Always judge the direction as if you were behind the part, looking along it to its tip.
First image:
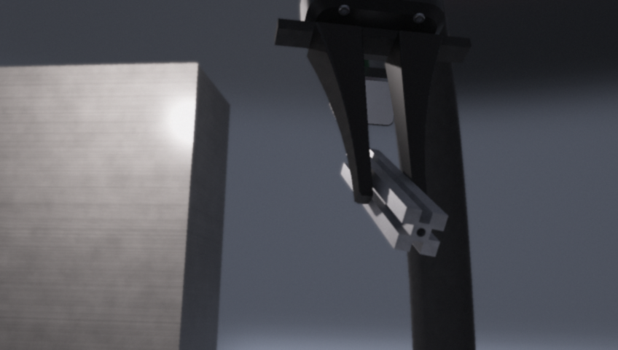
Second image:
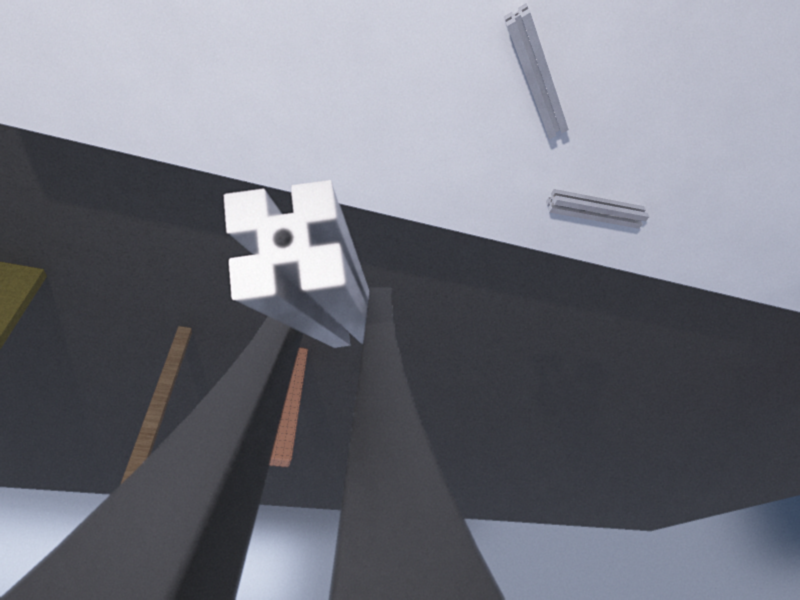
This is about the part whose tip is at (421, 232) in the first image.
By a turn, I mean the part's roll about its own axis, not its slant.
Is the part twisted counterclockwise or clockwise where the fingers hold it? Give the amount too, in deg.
counterclockwise, 8.3°

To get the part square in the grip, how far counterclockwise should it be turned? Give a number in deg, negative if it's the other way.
-8.3
